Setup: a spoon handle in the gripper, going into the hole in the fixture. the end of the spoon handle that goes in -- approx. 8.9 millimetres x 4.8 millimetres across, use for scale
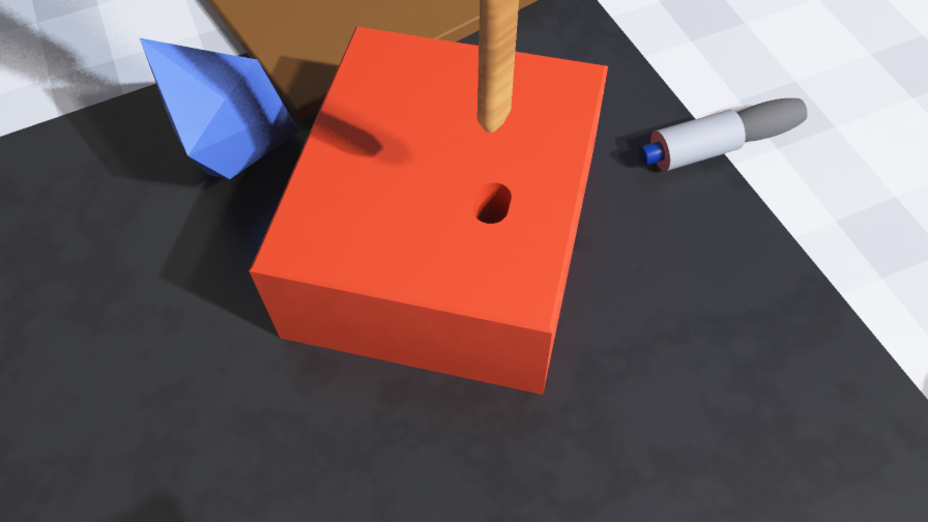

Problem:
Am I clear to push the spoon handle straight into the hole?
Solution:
Not yet. Turn the spoon handle 29° counterclockwise, as seen from its tail end. Then guide it straight in.
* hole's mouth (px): x=492, y=202
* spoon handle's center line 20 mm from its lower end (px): x=496, y=60
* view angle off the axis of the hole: 36°
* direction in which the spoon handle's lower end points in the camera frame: [0.00, 0.52, 0.85]
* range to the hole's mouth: 21.7 cm
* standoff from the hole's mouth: 30.8 mm
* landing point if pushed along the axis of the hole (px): x=492, y=204
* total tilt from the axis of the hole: 1°
